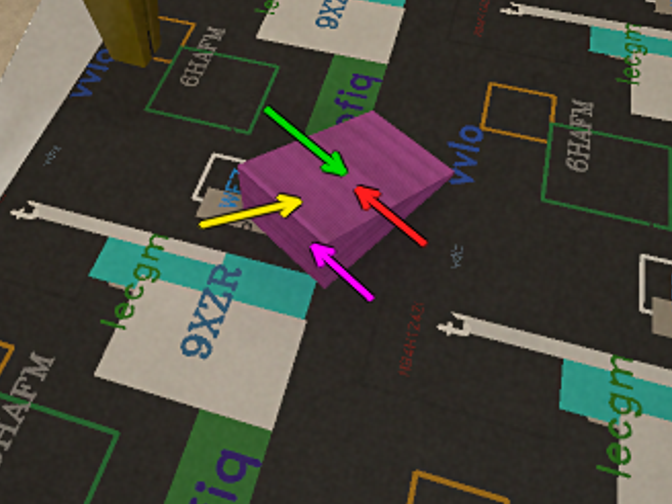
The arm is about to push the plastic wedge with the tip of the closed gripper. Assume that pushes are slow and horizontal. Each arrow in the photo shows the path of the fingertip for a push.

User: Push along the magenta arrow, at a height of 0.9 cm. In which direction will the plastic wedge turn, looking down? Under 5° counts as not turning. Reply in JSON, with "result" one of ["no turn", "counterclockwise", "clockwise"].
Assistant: {"result": "clockwise"}
